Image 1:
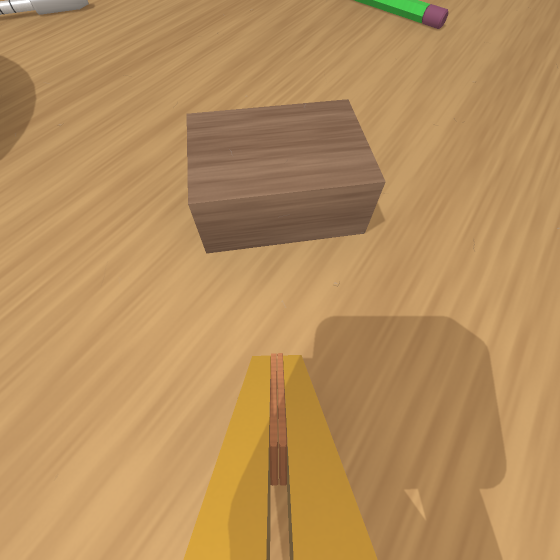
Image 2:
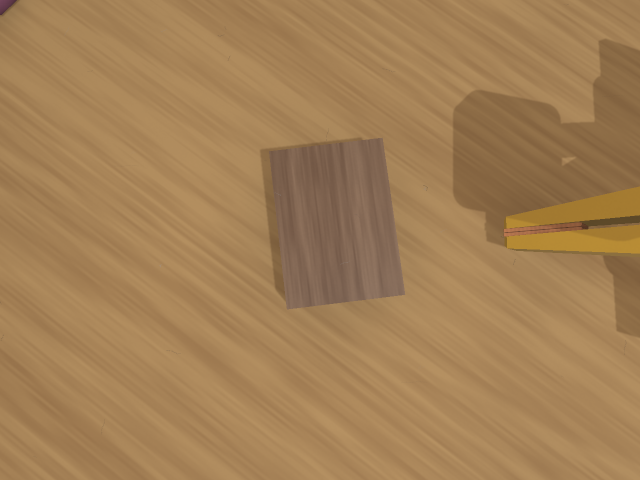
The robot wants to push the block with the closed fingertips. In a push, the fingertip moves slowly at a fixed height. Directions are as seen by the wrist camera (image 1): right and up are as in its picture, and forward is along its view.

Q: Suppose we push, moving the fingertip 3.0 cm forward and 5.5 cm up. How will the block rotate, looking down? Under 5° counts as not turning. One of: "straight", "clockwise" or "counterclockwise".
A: straight
